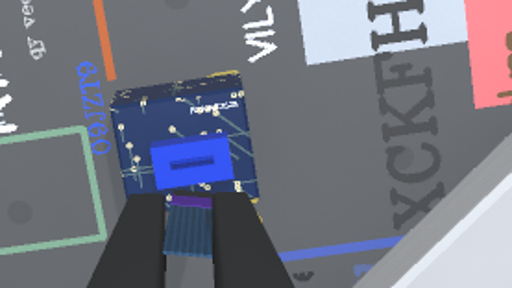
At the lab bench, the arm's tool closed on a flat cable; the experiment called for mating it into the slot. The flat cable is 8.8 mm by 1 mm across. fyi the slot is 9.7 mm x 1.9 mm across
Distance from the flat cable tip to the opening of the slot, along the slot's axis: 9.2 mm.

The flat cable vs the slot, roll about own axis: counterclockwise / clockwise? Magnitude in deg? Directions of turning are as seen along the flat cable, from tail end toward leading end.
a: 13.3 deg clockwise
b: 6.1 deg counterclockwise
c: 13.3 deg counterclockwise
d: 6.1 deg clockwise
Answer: a

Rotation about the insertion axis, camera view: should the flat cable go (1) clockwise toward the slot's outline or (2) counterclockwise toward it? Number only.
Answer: 2

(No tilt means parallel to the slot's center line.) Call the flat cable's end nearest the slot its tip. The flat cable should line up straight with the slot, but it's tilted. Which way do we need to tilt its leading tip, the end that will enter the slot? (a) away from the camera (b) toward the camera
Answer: b

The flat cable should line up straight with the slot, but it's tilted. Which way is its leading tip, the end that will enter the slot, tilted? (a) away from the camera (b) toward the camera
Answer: a

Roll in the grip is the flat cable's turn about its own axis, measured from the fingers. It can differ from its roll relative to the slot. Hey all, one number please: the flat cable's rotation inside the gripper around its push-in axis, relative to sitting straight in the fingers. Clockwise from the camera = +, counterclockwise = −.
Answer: 5.2°

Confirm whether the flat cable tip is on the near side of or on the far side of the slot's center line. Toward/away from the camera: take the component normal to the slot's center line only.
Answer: Far side

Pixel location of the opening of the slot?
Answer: [192, 163]

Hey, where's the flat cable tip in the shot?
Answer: [192, 193]

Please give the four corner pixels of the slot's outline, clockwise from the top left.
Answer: [170, 162], [212, 156], [213, 164], [171, 170]

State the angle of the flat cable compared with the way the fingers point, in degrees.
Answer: 13.4

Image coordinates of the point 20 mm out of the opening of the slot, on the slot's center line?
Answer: [190, 195]

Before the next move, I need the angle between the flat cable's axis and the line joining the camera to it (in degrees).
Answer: 17.3

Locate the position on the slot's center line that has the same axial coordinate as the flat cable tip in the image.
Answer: [191, 177]

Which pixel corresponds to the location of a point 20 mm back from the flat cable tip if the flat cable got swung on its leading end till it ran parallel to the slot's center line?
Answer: [191, 230]

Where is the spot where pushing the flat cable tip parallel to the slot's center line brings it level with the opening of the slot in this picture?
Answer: [193, 178]
